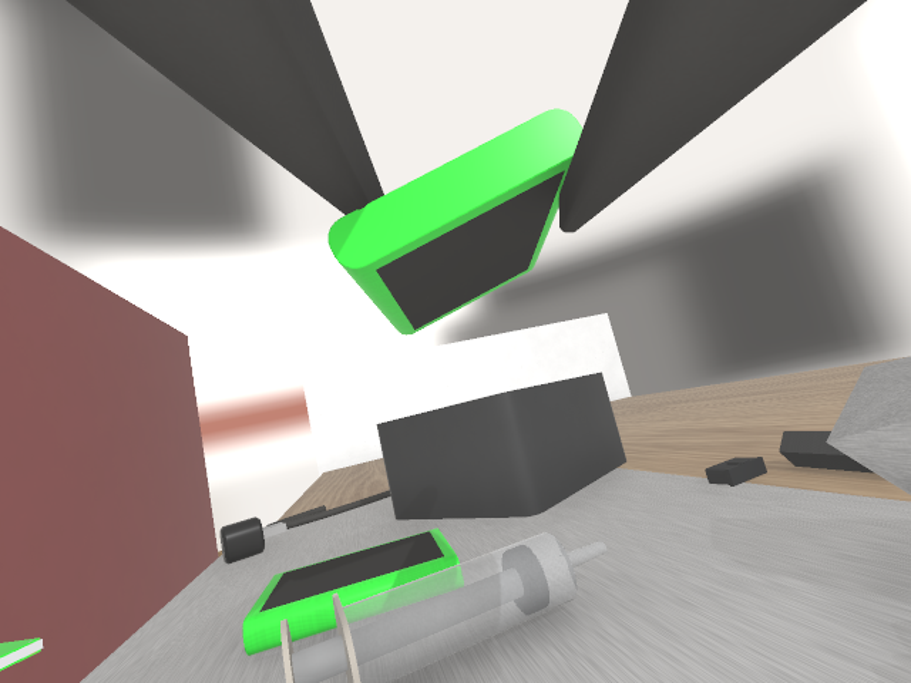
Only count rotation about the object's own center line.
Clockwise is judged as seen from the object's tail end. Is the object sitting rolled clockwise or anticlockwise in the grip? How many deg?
anticlockwise, 29°
